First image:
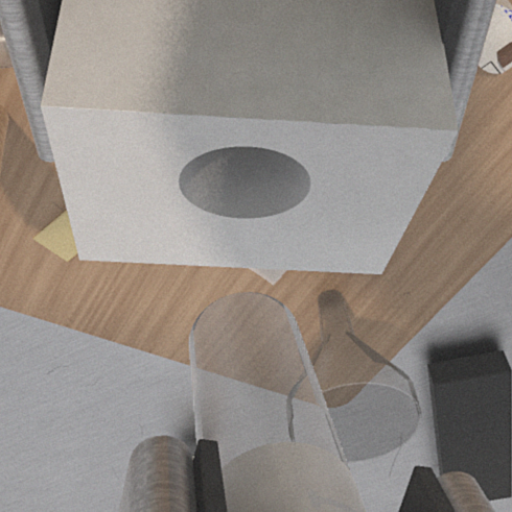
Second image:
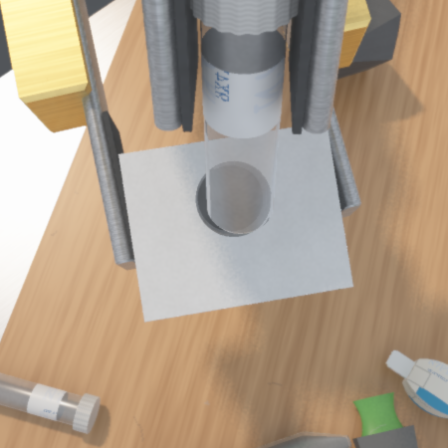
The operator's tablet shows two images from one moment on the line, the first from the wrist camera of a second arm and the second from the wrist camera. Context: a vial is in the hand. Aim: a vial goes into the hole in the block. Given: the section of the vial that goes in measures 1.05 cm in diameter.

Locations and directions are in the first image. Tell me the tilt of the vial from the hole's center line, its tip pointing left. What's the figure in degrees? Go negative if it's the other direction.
7
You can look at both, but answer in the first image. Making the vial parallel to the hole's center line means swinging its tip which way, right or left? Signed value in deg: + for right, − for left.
7
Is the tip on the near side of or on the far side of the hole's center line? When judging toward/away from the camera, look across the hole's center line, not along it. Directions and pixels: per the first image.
far side
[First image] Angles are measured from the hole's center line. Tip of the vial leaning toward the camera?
No
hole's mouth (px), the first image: (244,185)
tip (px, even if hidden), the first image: (243,336)
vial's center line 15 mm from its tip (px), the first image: (265,437)
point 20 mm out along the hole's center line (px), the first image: (241,369)
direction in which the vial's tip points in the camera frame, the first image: [-0.11, -0.34, 0.93]
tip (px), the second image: (240,209)
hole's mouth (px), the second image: (233,198)
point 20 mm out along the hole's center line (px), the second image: (237,199)
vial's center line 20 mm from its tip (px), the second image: (241,121)
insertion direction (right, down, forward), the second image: [-0.05, 0.04, 1.00]
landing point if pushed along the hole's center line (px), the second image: (236,207)
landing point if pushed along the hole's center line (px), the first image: (245,193)
